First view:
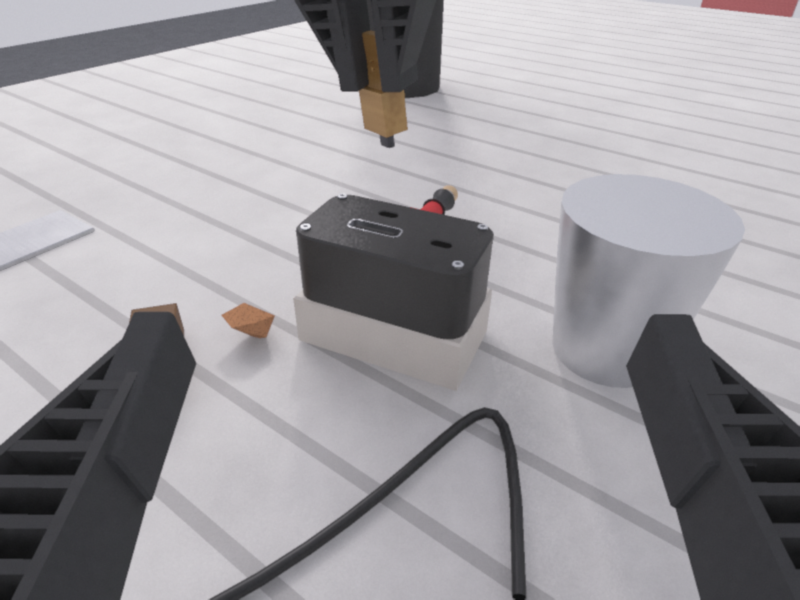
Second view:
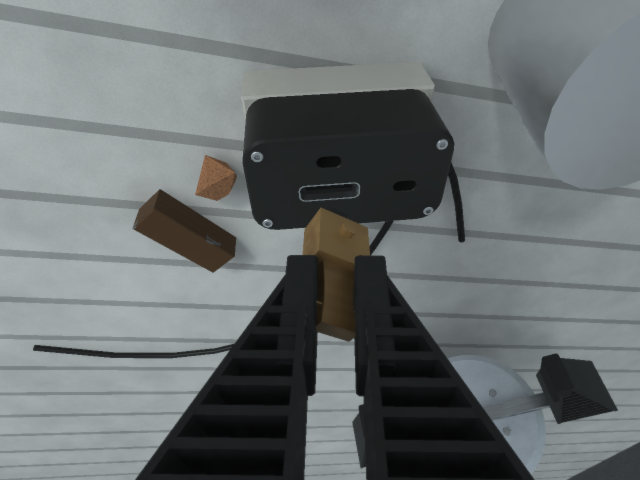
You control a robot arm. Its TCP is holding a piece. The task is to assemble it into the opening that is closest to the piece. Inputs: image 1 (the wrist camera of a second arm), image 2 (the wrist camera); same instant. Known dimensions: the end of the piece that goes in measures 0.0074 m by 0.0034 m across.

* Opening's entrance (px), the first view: (388, 214)
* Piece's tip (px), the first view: (387, 145)
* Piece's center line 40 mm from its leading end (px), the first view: (373, 33)
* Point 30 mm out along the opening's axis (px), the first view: (388, 144)
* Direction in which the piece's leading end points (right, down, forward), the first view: [0.11, 0.81, 0.58]
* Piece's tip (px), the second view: (336, 213)
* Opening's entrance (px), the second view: (329, 162)
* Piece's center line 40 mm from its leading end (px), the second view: (335, 331)
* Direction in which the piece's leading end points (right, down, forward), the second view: [0.02, -0.74, 0.68]
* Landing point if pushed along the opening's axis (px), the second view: (326, 159)
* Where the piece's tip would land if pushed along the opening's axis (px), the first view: (387, 212)
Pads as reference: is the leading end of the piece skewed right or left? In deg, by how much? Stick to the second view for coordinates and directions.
0°
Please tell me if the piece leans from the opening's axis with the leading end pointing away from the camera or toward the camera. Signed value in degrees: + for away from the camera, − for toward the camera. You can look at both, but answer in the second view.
-1
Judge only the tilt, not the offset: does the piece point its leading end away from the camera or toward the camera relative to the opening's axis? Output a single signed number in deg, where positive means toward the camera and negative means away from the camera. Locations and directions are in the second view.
1
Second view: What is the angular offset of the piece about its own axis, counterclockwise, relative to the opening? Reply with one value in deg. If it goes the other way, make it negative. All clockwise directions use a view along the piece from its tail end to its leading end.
-30
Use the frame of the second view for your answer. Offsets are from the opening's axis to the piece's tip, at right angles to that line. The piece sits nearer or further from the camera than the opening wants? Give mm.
Nearer, 1.6 mm.
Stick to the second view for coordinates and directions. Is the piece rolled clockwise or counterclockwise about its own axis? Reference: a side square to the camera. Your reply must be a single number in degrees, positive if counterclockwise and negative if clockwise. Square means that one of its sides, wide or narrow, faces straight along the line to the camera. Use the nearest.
-30
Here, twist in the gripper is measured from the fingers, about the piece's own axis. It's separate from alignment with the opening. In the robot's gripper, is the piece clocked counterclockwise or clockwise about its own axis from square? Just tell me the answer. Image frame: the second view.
Clockwise
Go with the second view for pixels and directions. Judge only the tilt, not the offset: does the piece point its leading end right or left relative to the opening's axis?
Right
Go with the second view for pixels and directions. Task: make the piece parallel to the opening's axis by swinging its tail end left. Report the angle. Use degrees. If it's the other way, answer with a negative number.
-7
